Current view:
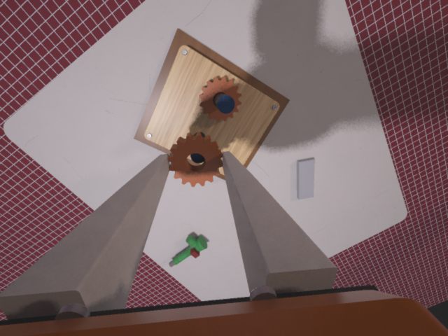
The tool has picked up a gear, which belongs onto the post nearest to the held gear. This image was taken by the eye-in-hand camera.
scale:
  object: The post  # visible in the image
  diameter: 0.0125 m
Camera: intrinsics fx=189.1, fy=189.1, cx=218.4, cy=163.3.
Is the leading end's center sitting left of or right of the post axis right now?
Left

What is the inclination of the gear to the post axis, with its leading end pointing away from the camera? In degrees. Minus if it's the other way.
1.0
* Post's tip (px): [198, 156]
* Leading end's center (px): [196, 157]
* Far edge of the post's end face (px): [198, 163]
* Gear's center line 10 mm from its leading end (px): [195, 161]
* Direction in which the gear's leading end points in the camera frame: [-0.09, -0.37, 0.93]
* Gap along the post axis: 0.6 mm
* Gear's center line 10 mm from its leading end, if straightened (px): [195, 162]
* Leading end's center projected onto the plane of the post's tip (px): [196, 156]
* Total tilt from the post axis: 1.2°
